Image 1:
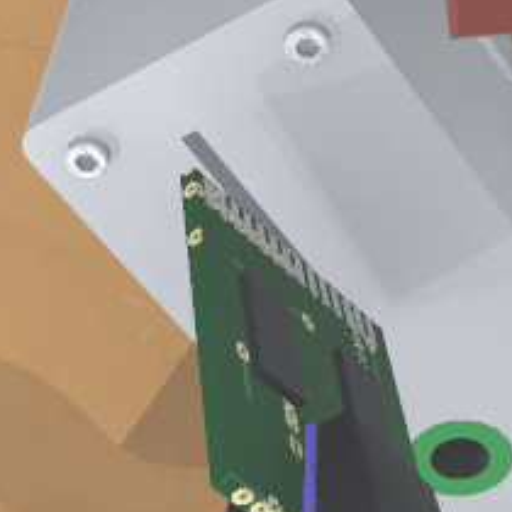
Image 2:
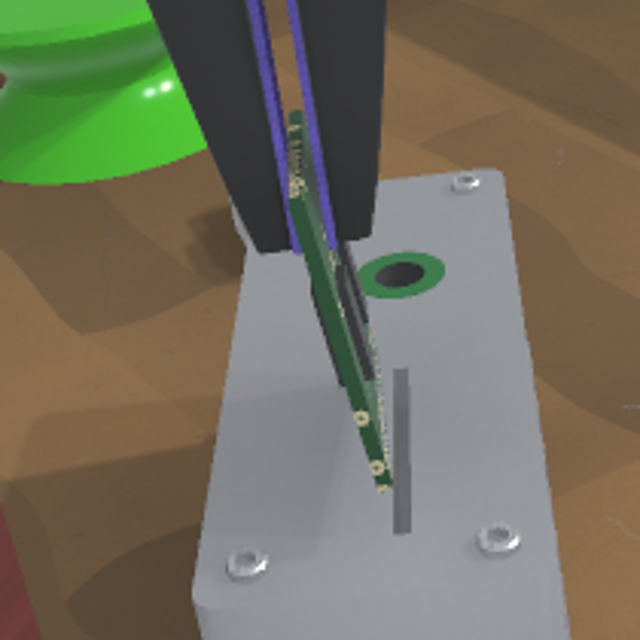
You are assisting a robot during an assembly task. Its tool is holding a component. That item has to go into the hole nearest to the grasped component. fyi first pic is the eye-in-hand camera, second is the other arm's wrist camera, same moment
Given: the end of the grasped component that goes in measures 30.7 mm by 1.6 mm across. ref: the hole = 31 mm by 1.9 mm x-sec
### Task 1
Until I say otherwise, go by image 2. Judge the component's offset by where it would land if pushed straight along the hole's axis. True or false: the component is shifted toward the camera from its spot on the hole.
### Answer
True

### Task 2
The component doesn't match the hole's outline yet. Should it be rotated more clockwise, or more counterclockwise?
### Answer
It should be rotated more clockwise.

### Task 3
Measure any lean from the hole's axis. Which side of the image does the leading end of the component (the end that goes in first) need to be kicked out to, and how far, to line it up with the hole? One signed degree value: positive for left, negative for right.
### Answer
7°

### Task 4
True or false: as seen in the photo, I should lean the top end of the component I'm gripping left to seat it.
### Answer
False

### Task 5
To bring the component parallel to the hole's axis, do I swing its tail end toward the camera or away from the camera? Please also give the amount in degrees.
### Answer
Toward, 7 degrees

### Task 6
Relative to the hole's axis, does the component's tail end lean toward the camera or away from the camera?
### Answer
Away

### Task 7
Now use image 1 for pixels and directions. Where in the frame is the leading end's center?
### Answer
[285, 254]

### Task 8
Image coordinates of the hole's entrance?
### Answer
[275, 237]

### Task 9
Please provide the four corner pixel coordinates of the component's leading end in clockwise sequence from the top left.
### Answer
[179, 173], [193, 164], [381, 327], [368, 335]

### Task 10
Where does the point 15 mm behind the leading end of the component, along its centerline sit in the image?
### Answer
[310, 383]

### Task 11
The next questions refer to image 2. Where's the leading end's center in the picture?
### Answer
[379, 421]

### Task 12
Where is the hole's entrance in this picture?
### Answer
[401, 445]

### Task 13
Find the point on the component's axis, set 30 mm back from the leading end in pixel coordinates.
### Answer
[300, 170]

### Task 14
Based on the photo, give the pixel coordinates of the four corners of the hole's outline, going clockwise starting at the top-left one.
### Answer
[392, 369], [408, 367], [411, 533], [393, 535]

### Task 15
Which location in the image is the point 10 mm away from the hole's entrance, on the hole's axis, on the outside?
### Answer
[389, 369]

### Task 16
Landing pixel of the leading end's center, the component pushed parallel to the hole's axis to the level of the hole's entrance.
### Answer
[384, 451]

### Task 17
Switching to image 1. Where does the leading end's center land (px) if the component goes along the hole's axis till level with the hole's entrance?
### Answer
[287, 224]
